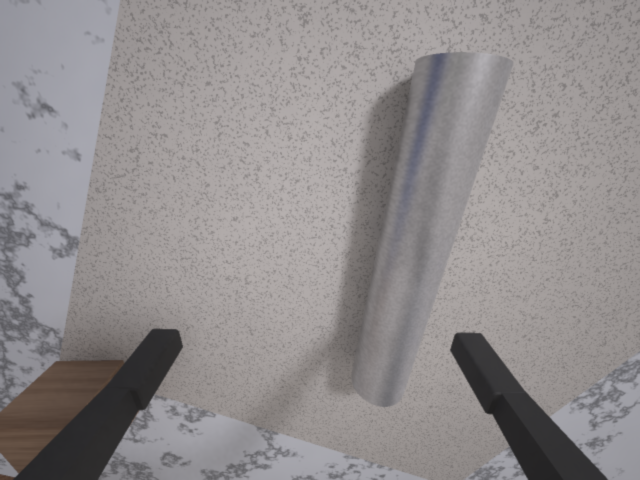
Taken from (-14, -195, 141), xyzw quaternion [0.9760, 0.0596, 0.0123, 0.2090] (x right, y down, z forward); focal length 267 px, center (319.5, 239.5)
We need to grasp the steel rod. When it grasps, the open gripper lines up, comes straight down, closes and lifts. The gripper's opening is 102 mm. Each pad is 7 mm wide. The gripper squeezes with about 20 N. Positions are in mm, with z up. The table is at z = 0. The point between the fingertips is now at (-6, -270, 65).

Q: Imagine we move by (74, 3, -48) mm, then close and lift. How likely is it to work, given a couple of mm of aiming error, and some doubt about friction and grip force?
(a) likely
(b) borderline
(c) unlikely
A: b

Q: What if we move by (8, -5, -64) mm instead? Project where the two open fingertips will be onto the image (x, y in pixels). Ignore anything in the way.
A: (246, 266) and (414, 269)

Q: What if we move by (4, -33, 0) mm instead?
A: (197, 397) and (435, 399)

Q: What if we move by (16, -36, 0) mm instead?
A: (226, 404) and (460, 406)

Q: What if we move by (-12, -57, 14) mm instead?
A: (148, 464) and (393, 466)

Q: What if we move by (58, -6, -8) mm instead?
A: (331, 348) and (571, 351)

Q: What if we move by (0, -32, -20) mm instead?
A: (206, 357) and (412, 359)

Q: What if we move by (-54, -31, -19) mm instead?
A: (92, 347) and (304, 349)
